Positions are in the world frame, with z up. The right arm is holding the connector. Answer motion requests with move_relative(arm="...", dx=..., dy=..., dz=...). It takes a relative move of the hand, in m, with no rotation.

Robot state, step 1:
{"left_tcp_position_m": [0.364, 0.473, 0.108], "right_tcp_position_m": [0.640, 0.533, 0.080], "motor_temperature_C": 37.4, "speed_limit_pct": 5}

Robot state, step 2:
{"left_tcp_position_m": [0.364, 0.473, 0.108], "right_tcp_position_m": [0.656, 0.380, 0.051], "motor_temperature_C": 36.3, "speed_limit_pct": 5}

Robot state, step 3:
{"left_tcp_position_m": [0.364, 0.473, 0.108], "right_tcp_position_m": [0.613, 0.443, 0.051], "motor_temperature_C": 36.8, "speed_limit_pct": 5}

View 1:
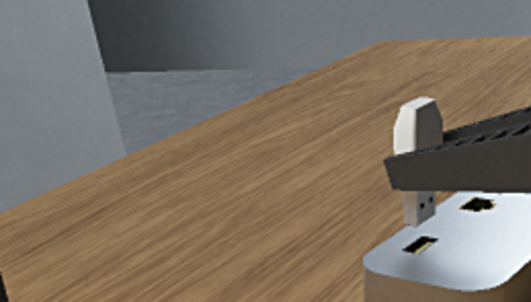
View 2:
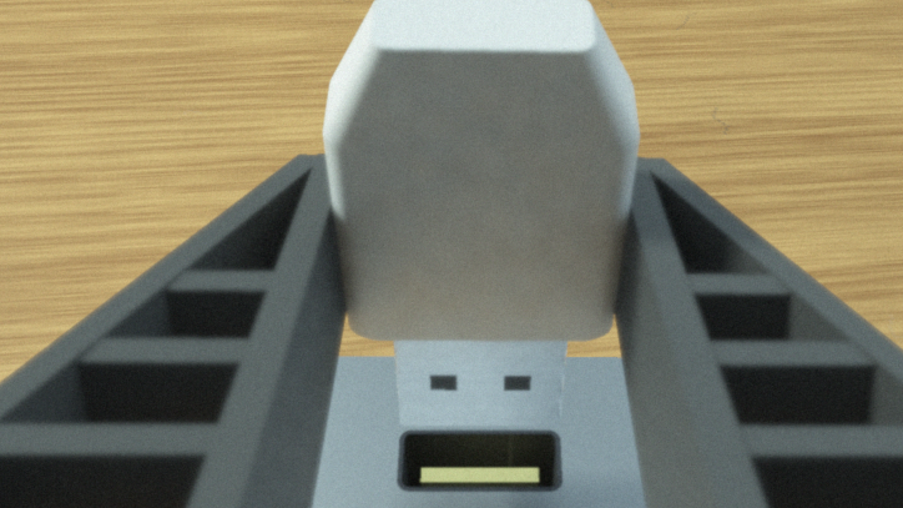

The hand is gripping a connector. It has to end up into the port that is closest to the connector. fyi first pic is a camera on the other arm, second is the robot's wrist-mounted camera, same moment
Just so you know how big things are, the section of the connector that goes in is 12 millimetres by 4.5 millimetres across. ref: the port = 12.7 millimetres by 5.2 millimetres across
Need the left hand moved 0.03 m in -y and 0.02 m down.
move_relative(arm="left", dx=0.000, dy=-0.030, dz=-0.020)
